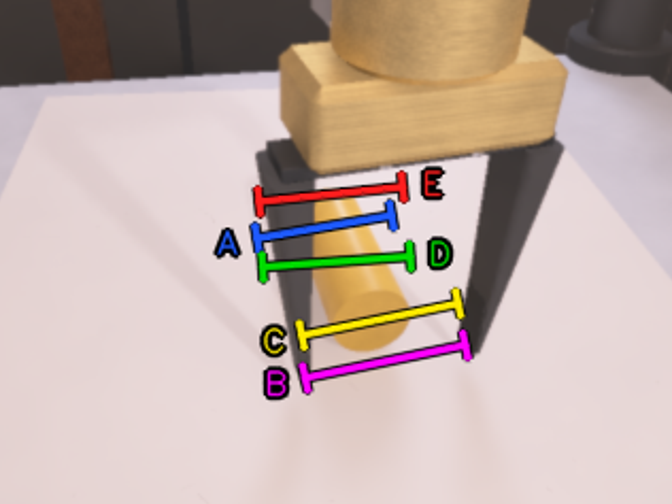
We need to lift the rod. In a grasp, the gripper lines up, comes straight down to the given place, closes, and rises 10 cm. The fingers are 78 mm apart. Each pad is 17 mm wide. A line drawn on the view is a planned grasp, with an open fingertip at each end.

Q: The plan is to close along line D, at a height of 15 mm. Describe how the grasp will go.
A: It's held firmly, and lifts cleanly.
